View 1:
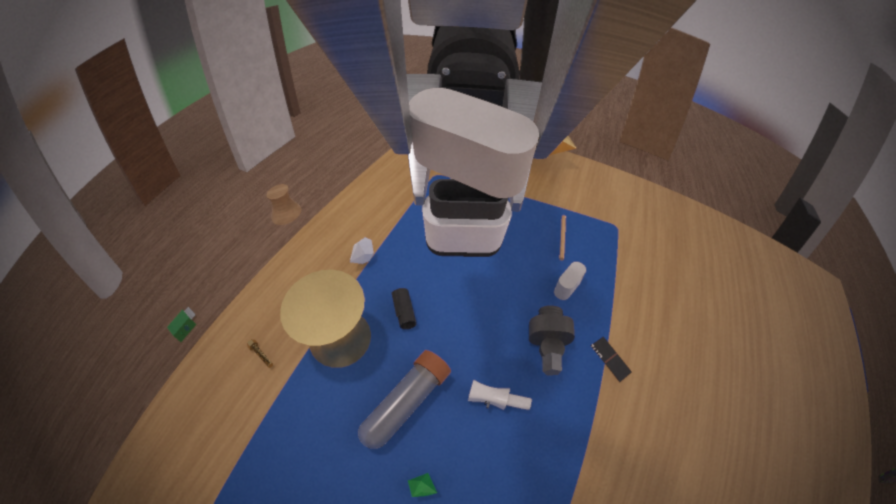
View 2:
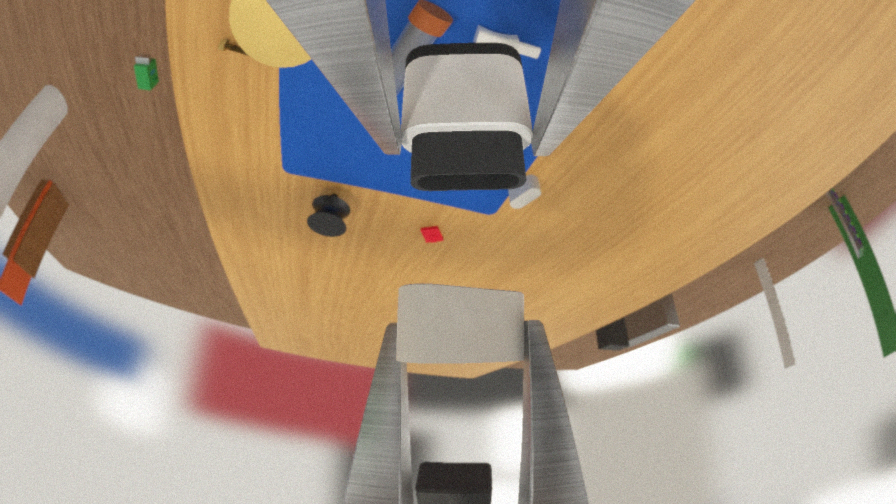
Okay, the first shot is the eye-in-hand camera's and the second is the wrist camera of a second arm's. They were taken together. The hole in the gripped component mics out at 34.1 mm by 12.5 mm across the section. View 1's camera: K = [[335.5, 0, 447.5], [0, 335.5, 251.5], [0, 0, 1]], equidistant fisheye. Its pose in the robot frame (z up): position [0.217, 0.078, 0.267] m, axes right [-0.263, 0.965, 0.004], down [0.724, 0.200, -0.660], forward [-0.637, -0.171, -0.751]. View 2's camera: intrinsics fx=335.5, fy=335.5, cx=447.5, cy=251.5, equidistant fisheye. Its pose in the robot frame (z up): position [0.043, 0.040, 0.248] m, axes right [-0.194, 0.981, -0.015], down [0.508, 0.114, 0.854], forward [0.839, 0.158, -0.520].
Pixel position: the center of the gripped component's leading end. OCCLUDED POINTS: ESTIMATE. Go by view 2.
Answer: (464, 291)
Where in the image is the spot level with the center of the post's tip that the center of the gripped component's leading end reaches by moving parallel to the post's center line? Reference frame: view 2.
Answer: (462, 194)
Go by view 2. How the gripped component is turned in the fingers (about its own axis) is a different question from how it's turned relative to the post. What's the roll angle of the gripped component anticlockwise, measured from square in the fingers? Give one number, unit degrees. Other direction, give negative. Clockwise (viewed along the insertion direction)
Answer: -28
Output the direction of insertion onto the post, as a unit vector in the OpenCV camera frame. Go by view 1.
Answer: [0.00, 0.39, 0.92]
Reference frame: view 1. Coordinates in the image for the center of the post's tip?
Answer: (469, 190)
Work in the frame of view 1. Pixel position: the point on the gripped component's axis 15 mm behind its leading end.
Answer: (470, 129)
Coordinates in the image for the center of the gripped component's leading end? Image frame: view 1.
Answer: (469, 163)
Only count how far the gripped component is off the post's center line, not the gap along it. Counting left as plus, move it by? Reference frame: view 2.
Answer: -2 mm
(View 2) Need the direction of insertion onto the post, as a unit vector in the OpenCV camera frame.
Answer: [-0.01, -0.97, 0.23]
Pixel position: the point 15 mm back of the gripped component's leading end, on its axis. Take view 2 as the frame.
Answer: (463, 344)
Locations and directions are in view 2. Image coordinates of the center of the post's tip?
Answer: (468, 182)
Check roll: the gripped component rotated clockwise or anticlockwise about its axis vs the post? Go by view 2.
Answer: Clockwise
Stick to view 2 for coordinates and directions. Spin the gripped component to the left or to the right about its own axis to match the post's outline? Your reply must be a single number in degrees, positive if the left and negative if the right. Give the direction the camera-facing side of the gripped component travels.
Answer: 28
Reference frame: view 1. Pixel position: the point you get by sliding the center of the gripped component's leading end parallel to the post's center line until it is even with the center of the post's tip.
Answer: (464, 210)
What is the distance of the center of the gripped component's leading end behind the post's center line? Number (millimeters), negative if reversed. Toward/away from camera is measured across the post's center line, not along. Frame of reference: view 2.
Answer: 9
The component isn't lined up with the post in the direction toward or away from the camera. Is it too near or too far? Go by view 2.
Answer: Too far
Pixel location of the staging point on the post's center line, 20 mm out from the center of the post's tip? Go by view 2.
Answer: (470, 250)
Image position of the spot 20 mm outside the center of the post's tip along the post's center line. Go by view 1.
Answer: (472, 160)
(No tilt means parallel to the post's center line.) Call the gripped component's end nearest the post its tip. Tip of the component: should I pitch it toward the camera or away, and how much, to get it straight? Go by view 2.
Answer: Toward, 2°
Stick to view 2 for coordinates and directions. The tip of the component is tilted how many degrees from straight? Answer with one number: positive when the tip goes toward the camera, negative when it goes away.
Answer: -2°
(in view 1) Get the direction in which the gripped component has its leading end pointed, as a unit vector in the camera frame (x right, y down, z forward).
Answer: [0.02, 0.43, 0.90]
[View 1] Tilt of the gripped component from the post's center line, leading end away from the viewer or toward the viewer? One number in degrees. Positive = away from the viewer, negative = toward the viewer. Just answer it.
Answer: -2
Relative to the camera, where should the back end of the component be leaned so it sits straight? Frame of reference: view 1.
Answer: Toward the camera
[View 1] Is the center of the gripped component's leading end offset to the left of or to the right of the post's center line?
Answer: Left
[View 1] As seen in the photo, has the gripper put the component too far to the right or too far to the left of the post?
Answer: It has put it too far to the left.
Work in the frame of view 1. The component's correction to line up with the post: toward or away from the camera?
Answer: Away
